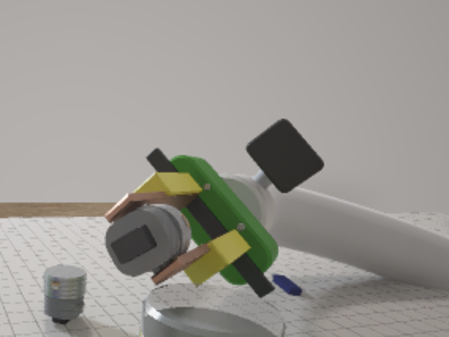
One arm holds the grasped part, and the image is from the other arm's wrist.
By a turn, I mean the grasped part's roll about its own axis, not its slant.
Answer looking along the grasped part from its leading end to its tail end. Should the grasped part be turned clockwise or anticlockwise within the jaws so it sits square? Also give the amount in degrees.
Anticlockwise, 10°
